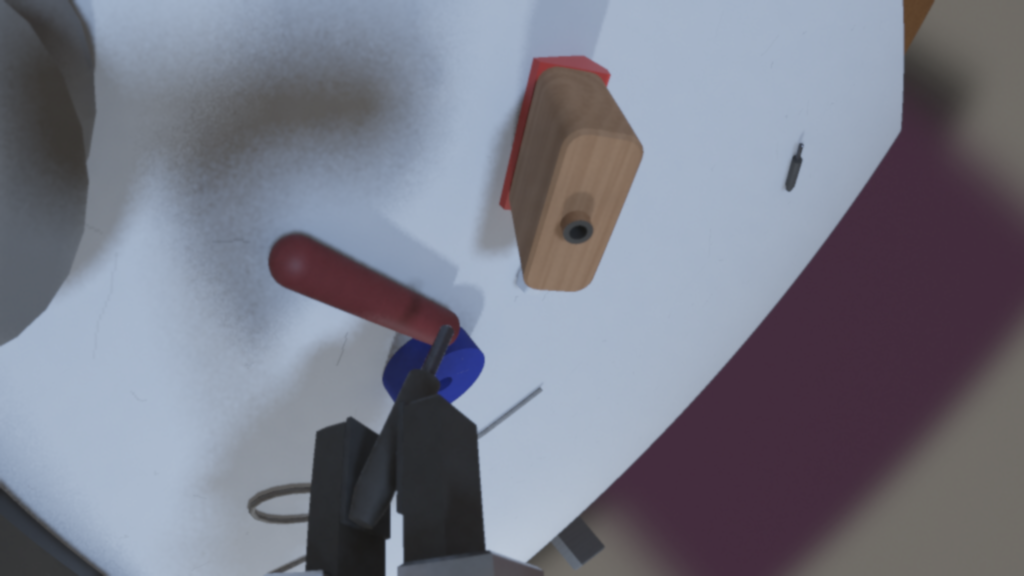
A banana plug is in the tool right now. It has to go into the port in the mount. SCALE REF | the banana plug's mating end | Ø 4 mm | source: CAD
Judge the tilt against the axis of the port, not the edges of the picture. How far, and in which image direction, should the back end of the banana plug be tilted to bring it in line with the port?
20.8° to the right
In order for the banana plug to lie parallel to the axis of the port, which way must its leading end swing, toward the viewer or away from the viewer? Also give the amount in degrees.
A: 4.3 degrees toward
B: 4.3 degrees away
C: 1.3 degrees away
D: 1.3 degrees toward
A
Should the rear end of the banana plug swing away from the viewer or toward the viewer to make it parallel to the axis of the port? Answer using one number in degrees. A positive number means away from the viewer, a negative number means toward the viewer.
4.3
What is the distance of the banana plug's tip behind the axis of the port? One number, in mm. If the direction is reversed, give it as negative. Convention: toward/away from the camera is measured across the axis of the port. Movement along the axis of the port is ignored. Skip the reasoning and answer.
21.6
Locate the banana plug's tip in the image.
(448, 328)
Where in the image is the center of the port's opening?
(578, 232)
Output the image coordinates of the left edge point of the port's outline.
(569, 233)
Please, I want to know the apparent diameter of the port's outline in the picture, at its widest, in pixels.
19 px
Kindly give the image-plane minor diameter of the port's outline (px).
14 px
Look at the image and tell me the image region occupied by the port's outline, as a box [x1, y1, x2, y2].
[569, 225, 587, 239]
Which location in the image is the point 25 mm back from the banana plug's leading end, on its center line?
(414, 402)
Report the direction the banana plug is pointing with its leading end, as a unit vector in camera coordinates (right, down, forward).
[0.26, -0.67, 0.69]
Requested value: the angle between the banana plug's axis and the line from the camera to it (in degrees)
52.9 degrees
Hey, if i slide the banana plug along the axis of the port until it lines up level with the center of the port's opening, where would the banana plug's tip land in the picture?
(447, 310)
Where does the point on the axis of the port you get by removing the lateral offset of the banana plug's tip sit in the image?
(583, 249)
